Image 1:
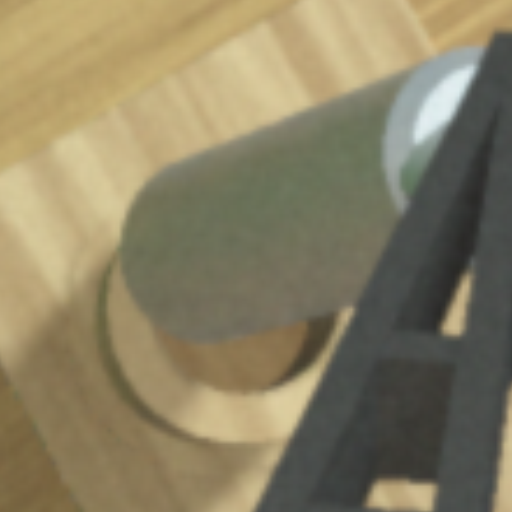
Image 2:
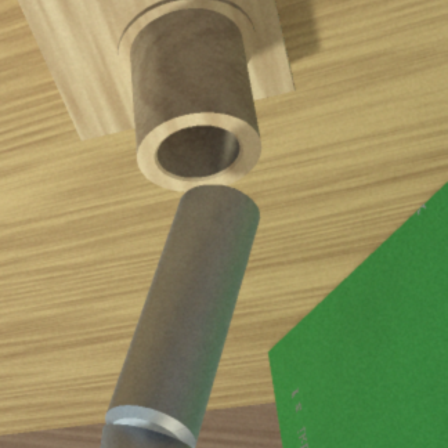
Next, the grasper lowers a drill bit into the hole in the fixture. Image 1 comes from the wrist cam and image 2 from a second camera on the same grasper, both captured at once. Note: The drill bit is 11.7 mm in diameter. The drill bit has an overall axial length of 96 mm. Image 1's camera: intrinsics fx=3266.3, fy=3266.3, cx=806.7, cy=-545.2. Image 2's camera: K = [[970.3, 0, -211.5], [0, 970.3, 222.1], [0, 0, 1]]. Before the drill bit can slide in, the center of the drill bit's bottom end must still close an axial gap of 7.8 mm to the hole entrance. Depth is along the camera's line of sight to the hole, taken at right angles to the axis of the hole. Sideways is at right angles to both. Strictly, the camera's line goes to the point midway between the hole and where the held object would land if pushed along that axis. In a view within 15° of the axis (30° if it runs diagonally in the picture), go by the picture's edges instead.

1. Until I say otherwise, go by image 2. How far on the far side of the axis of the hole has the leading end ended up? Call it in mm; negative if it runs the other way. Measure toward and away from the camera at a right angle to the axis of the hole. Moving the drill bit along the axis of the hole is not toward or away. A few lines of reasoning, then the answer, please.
Leading end at (220, 205), hole at (198, 154)
Gap along the axis ≈ 7.8 mm
Pushed straight in, it lands at (215, 168)
Its miss has a component of 16.2 px away from the camera
Scale that way ≈ 4.23 px/mm
Offset = 16.2 / 4.23 = 3.8 mm
Answer: 3.8
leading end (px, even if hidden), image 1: (201, 251)
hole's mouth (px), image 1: (248, 298)
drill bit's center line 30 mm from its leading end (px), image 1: (394, 186)
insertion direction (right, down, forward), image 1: [-0.23, 0.29, 0.93]
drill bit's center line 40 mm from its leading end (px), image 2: (153, 420)
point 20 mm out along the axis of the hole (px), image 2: (210, 254)
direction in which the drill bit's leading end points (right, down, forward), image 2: [0.45, -0.73, 0.51]
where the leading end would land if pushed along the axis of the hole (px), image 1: (194, 258)
